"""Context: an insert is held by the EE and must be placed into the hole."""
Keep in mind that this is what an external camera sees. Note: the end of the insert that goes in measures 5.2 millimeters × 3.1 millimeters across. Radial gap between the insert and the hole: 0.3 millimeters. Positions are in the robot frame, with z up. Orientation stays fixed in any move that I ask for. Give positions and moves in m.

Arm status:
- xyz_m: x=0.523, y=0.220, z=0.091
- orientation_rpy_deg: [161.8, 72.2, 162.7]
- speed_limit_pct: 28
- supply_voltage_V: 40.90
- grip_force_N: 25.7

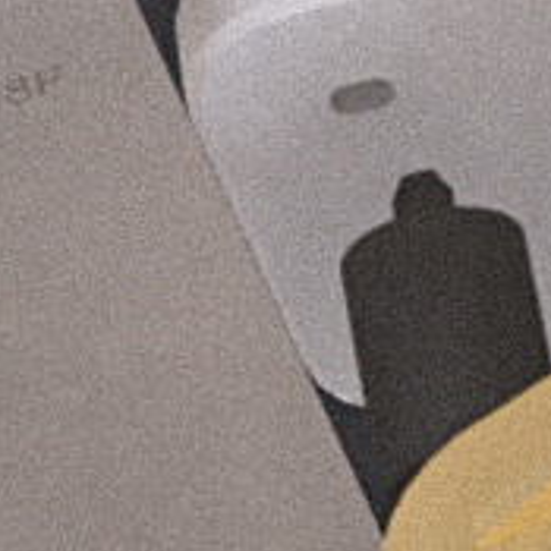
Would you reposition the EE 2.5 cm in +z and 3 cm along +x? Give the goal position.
x=0.553, y=0.220, z=0.116
